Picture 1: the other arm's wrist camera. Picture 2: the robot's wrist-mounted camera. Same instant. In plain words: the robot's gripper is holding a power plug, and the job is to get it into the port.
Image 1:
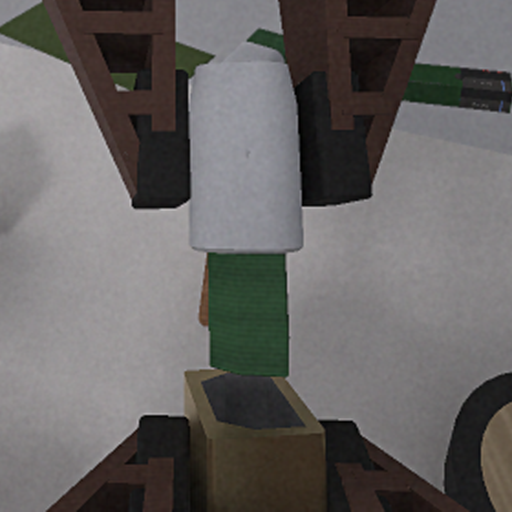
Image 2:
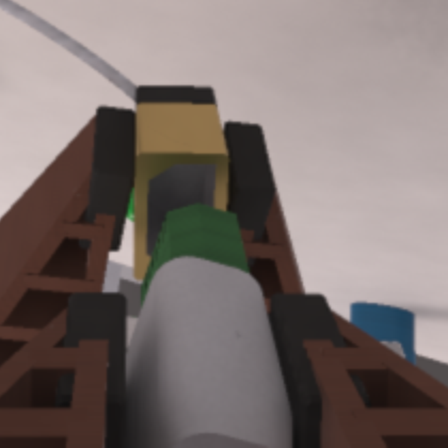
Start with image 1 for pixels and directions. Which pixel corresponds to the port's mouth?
[246, 397]

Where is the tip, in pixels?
[251, 354]

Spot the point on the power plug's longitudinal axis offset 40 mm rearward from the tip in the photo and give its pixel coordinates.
[243, 79]

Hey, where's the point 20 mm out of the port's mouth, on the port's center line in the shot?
[243, 253]

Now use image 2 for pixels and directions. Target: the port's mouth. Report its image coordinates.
[180, 218]

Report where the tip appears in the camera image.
[184, 257]

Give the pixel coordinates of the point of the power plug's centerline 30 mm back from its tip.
[202, 421]

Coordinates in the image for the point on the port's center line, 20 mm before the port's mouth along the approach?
[189, 310]

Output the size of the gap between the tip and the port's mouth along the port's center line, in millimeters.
6.5 mm

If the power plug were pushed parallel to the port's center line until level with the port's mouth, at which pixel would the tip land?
[182, 230]

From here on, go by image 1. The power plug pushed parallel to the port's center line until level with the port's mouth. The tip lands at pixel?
[253, 404]

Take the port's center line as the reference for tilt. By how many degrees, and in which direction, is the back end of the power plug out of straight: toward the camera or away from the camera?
3°, away from the camera

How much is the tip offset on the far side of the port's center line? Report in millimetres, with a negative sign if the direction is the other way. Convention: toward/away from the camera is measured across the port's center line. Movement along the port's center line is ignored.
-2.2

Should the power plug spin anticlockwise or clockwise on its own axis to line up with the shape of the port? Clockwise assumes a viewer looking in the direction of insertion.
Anticlockwise

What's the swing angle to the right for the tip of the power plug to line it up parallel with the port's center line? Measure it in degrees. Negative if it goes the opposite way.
0

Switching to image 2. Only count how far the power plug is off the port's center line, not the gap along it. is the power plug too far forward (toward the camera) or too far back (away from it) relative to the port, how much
too far back, 2.3 mm

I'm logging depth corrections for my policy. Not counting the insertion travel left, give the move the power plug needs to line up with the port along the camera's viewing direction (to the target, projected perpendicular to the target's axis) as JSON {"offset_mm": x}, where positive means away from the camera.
{"offset_mm": -2.3}

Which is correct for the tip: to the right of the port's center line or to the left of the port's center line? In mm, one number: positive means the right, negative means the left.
+0.1
